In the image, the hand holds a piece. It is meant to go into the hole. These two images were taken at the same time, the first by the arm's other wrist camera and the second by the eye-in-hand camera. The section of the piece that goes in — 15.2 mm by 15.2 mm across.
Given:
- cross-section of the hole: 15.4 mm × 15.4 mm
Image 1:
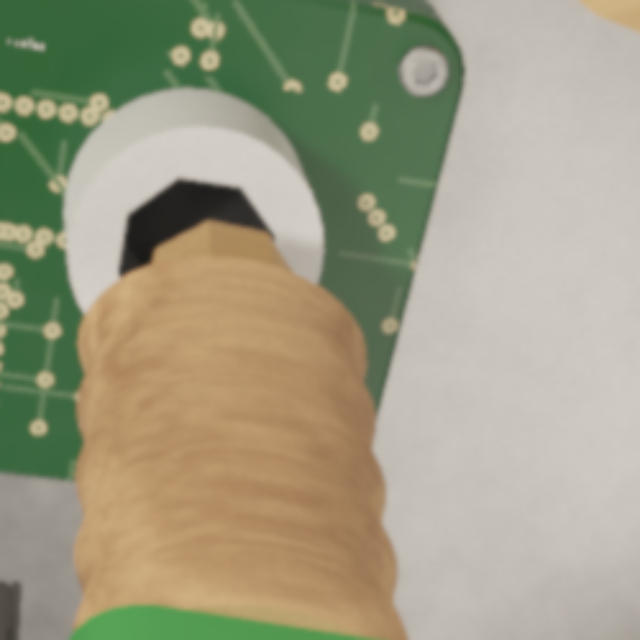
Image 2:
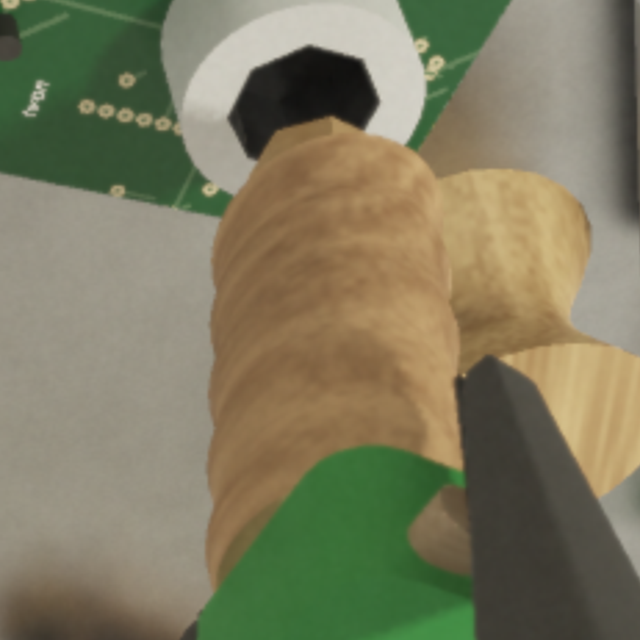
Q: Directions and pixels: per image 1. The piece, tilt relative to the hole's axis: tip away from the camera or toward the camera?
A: Toward

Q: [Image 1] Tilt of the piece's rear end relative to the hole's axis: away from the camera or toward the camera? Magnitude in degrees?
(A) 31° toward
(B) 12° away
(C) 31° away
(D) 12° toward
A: B

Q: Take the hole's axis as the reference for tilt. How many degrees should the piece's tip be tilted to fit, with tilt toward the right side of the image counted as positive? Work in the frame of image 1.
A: -6°
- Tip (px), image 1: [219, 284]
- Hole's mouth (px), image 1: [196, 255]
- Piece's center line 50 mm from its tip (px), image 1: [241, 629]
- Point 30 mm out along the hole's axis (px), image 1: [223, 375]
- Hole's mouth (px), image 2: [304, 109]
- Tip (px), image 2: [323, 177]
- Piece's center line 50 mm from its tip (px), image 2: [339, 510]
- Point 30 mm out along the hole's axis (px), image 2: [368, 302]
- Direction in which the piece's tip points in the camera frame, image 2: [-0.04, -0.75, 0.65]
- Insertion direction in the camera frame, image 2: [-0.24, -0.80, 0.55]
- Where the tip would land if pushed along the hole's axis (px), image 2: [304, 121]
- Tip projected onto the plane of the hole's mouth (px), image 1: [211, 250]
